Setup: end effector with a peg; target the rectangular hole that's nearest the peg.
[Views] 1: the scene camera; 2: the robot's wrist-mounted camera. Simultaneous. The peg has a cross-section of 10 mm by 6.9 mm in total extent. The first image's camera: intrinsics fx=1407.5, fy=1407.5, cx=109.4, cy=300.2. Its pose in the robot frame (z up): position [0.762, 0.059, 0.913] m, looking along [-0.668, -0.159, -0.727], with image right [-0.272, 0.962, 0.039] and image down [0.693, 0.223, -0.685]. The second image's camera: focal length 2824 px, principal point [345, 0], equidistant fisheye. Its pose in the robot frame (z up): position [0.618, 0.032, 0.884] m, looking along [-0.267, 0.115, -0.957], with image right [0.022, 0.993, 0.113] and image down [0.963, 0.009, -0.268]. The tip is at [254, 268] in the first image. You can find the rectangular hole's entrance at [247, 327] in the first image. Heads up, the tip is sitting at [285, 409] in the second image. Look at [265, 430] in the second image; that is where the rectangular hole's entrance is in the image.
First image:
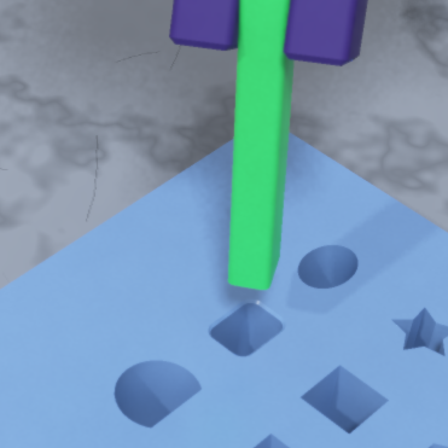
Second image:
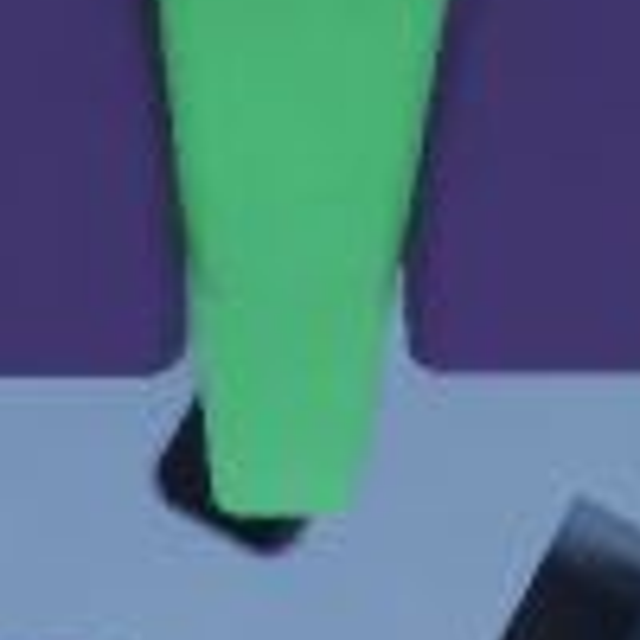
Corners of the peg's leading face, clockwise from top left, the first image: [239, 245], [281, 252], [268, 291], [226, 283]
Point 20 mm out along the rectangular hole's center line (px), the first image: [261, 242]
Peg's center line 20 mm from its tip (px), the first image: [260, 166]
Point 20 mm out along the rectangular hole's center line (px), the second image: [303, 377]
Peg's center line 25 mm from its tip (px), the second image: [288, 278]
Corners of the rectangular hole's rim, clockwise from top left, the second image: [248, 298], [385, 375], [282, 563], [143, 485]
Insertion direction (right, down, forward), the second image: [-0.11, 0.27, 0.96]
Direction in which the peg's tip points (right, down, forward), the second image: [-0.03, 0.34, 0.94]
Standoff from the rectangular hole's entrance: 0.0149 m
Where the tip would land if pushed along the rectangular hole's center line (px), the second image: [258, 445]
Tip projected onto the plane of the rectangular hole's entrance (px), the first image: [244, 330]
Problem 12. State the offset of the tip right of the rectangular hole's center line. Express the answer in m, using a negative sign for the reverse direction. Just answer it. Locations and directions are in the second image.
-0.0003
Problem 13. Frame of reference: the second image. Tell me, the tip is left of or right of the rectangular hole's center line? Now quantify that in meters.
Left, 0.0003 m
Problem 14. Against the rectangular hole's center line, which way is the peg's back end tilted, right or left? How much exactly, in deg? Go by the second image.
Left, 5 deg
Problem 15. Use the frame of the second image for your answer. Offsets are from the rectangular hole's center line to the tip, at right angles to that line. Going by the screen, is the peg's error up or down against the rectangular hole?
The error is down on the screen.
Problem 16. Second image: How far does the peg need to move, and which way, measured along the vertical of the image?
0.8 mm toward the top
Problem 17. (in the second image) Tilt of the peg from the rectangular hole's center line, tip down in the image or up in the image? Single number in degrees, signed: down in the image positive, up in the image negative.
+4
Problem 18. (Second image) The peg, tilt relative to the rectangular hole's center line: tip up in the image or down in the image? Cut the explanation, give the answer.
Down
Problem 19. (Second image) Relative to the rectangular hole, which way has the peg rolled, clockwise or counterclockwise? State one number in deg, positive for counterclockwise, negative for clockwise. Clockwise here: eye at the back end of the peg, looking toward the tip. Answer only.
+29
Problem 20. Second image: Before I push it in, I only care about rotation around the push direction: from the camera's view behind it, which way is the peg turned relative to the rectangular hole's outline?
Counterclockwise
